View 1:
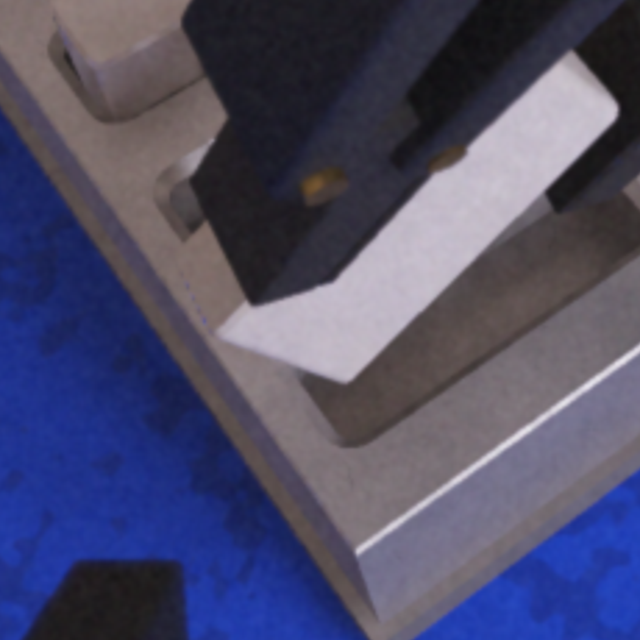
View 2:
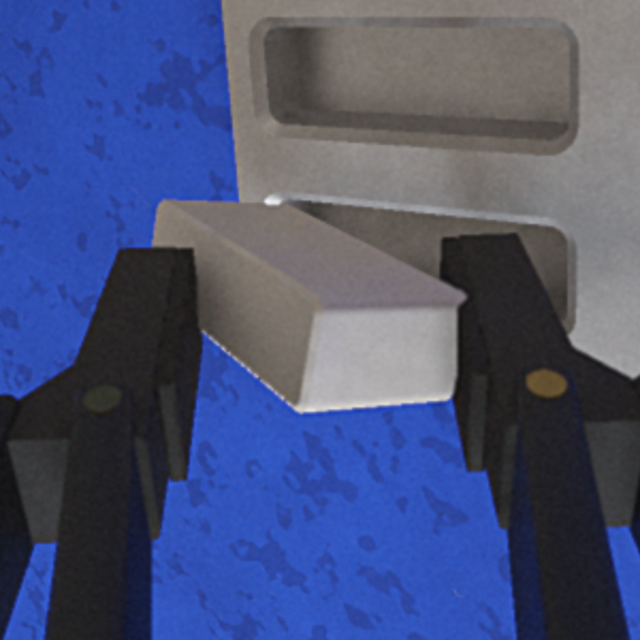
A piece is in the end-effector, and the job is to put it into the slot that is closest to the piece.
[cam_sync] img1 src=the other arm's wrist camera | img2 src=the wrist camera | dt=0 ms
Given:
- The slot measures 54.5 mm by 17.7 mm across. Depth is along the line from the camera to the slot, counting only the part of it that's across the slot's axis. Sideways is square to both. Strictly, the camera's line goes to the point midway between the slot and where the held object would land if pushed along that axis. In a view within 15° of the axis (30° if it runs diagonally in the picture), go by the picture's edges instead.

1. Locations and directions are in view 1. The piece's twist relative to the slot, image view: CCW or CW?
CW
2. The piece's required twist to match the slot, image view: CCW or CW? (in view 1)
CCW
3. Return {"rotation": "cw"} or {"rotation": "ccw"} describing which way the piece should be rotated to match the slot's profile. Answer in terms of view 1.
{"rotation": "ccw"}
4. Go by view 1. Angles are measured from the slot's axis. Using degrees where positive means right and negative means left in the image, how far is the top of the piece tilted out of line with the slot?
-33°
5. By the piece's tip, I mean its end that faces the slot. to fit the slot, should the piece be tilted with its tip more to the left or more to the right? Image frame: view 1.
left
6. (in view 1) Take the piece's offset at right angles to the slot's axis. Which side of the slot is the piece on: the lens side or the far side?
the far side
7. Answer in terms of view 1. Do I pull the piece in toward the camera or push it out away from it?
Pull it in toward the camera, 1.6 mm.
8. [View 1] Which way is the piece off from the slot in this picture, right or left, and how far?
Left, 1.3 mm
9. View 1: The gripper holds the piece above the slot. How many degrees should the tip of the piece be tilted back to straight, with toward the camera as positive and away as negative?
+2°
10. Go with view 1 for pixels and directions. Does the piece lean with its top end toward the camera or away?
toward
